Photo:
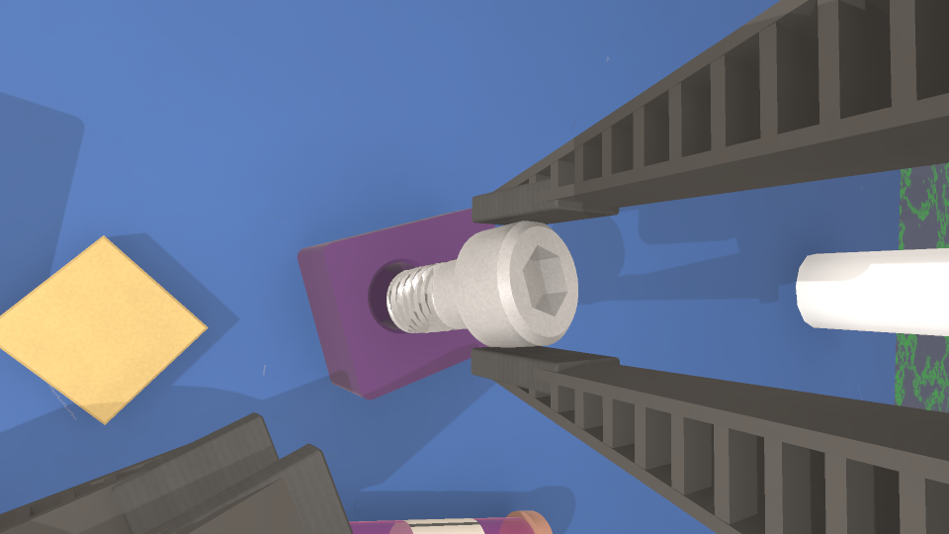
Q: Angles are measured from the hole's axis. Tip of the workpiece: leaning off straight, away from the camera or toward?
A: Toward

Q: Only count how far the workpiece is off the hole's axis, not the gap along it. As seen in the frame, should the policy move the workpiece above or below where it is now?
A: Above

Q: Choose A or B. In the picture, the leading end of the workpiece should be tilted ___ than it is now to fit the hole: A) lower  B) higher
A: B

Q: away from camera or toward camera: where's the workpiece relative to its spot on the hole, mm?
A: away from camera, 1 mm
